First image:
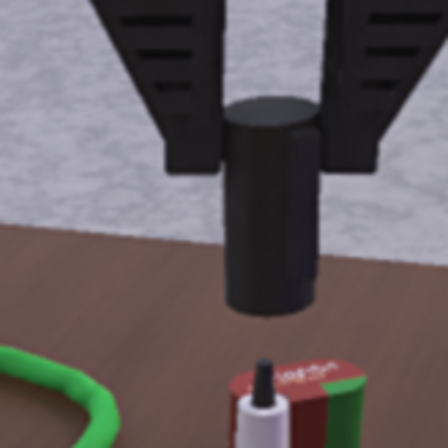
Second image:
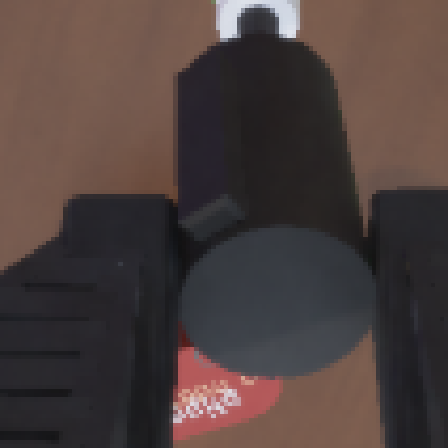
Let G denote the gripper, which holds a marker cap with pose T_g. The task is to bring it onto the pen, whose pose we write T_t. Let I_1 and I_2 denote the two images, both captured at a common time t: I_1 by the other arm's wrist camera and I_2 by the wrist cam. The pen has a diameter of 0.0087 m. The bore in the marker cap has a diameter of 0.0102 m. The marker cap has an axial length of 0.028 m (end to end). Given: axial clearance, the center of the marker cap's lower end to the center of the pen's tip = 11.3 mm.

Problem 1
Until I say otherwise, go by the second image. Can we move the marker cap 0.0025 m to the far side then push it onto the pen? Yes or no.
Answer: No. Swing the marker cap's tail end 2.0° left, pivoting on its leading end. Then make that move, and push it straight on.
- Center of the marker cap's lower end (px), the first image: (270, 299)
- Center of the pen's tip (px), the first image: (264, 361)
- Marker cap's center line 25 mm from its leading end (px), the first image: (270, 133)
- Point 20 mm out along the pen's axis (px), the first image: (269, 238)
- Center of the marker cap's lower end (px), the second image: (257, 101)
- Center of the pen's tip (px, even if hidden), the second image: (259, 61)
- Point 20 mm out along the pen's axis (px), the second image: (263, 181)
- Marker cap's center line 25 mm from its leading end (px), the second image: (275, 277)
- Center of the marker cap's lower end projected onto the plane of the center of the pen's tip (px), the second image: (255, 38)
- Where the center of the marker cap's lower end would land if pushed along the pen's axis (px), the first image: (267, 368)

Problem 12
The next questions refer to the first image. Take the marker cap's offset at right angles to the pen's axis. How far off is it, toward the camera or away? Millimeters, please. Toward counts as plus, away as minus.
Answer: +2.5 mm

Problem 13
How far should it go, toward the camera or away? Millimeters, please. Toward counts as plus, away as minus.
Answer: -2.5 mm
